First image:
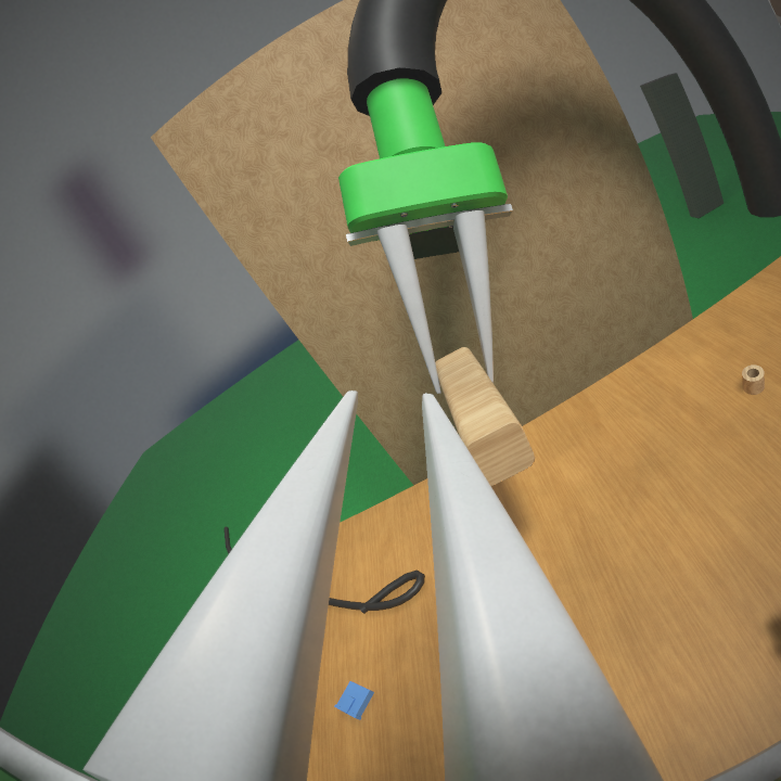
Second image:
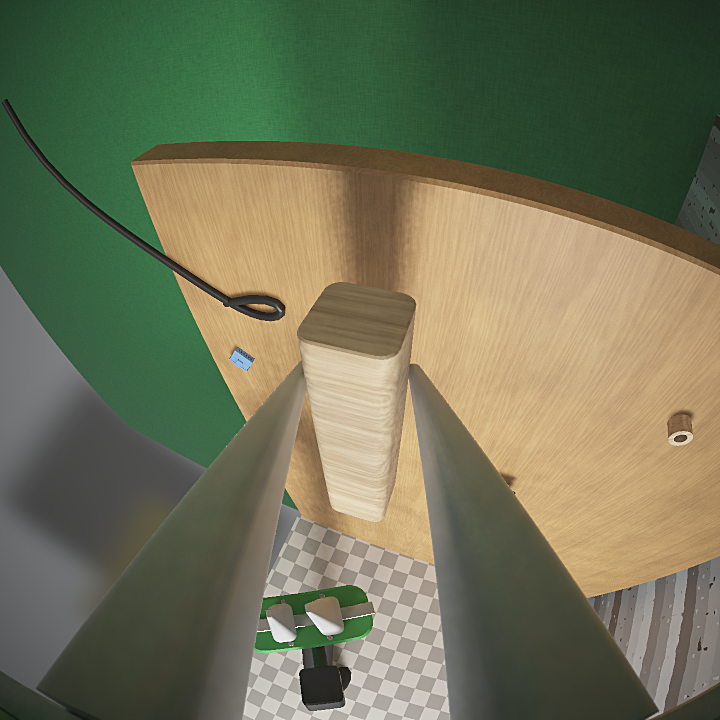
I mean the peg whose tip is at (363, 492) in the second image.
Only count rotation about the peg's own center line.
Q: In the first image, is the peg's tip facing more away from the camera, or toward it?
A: toward
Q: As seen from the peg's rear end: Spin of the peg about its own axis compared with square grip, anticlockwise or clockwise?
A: clockwise
